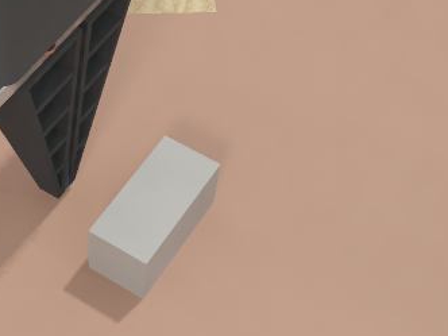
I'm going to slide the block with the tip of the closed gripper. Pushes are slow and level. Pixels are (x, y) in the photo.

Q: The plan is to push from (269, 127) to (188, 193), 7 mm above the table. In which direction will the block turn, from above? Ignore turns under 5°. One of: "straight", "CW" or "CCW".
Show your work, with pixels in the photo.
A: In the photo, it goes mostly left.
The center of mass is at (154, 215). Projected to the push's height, it's at (153, 223).
The push's line passes through the center of mass.
Pushing left, through the center of mass, slides it with almost no turn.
Answer: straight
